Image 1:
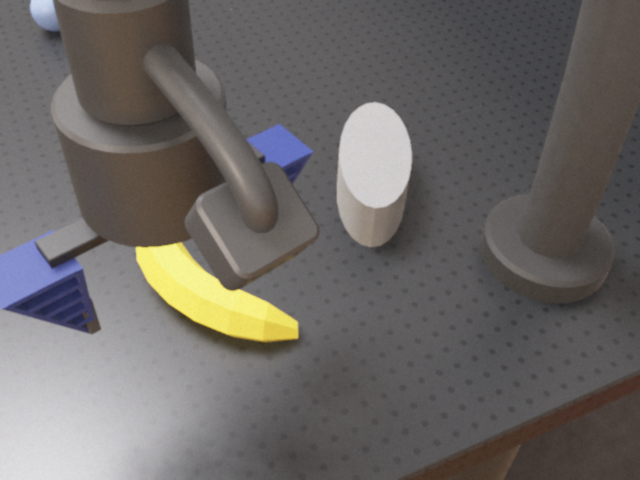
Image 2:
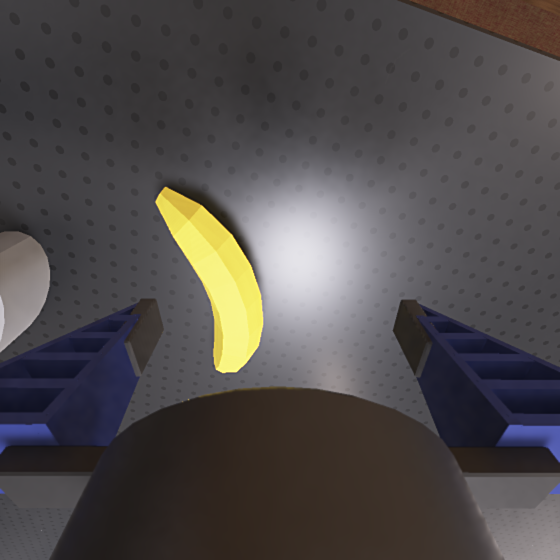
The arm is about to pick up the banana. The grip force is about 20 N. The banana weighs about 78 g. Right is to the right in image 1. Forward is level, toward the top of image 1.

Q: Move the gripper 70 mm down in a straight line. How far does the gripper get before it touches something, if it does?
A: About 56 mm
